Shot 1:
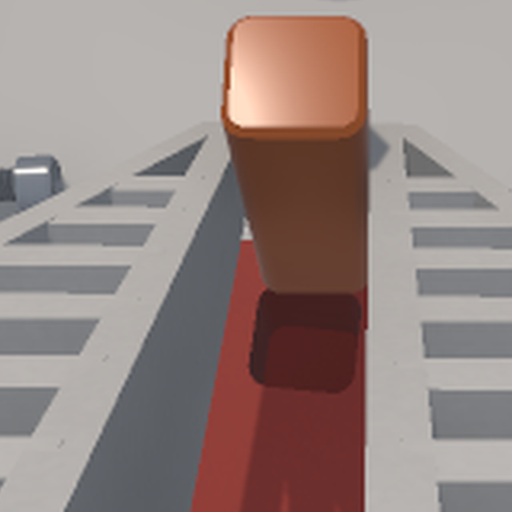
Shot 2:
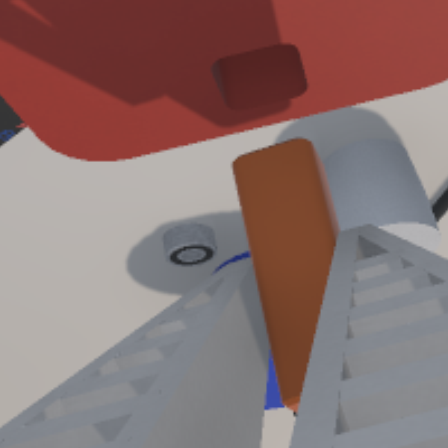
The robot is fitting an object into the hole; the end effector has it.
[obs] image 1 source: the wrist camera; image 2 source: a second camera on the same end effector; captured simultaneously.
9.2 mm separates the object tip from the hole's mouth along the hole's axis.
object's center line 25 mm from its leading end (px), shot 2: (312, 310)
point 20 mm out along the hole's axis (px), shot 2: (284, 193)
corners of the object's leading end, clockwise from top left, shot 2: (232, 157), (304, 135), (321, 168), (255, 188)
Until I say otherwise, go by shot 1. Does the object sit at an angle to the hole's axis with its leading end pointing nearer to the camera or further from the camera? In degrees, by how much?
nearer, 3°
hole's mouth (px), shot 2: (261, 78)
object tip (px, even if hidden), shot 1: (317, 245)
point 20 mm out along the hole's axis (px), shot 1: (296, 288)
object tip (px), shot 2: (278, 162)
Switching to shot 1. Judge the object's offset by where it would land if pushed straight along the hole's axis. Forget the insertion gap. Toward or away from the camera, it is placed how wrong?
Too far away from the camera
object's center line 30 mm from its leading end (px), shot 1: (301, 121)
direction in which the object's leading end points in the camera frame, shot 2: [-0.23, -0.93, 0.30]
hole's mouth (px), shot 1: (305, 338)
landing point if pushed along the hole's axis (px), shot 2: (268, 114)
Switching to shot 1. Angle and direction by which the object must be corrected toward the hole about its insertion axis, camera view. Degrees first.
6° clockwise
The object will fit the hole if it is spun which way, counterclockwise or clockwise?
clockwise
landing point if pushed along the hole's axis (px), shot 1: (320, 270)
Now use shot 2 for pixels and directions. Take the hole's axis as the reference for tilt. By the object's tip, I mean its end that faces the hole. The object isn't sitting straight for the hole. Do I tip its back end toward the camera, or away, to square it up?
Toward
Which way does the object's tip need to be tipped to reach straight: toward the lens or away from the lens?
Away from the lens, by 3°.
